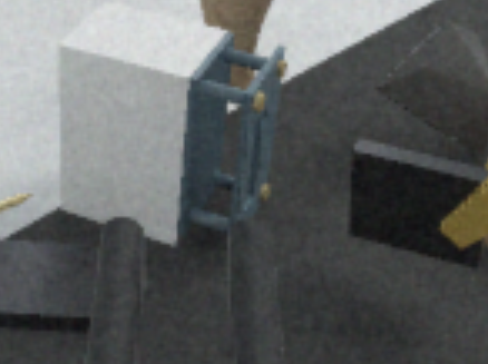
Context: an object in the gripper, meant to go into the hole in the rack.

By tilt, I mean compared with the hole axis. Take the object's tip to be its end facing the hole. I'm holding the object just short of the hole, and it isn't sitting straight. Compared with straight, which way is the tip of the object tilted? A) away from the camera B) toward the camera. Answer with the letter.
A
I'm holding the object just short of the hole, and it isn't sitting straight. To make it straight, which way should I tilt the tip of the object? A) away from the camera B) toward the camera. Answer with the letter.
B
